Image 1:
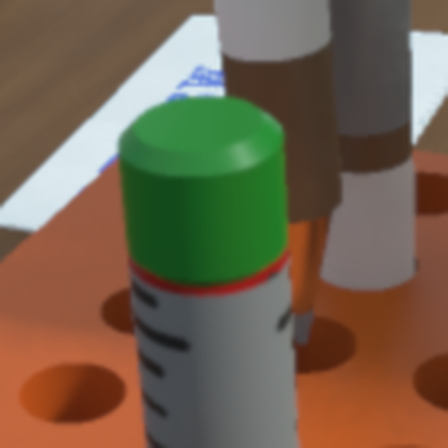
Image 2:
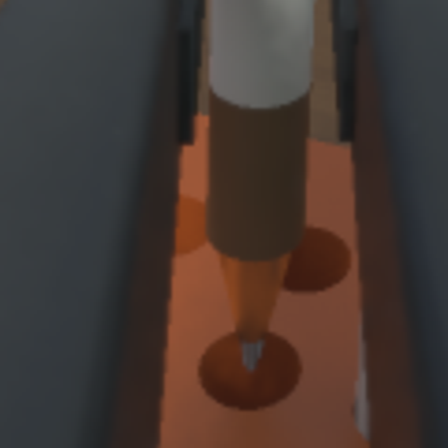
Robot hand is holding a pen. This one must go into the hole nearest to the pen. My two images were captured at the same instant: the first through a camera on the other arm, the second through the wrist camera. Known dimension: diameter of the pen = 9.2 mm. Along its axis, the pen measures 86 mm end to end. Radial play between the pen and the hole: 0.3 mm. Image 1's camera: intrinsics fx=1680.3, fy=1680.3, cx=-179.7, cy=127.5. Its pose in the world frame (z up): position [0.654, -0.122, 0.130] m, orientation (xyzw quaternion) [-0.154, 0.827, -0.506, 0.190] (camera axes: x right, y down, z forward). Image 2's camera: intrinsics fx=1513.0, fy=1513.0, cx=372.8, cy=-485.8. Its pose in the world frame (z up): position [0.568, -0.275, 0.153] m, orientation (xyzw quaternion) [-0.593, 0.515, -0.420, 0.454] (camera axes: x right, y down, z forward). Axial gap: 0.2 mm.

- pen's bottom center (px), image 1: (301, 341)
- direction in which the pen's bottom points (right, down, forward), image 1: [0.19, 0.90, 0.39]
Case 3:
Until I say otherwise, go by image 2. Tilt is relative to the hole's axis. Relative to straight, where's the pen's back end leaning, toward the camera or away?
It's leaning away from the camera.
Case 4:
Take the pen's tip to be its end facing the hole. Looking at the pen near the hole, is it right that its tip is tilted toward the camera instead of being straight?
Yes
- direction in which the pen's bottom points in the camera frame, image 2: [-0.05, 0.98, 0.20]
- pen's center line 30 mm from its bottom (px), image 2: (260, 78)
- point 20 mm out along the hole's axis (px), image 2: (252, 184)
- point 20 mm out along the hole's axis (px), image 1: (292, 149)
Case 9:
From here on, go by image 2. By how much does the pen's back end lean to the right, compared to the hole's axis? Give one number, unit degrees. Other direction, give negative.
+1
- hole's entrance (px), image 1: (301, 343)
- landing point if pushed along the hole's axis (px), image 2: (250, 368)
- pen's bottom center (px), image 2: (250, 367)
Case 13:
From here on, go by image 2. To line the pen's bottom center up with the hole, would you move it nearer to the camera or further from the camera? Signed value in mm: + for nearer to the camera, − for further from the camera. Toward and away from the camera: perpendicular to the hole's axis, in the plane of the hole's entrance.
0.0
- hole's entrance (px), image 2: (250, 368)
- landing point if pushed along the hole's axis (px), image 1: (301, 343)
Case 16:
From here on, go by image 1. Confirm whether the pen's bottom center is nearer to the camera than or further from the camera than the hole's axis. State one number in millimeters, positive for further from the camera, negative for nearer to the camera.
0.0
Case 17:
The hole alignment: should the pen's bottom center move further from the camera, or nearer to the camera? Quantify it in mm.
0.0 mm
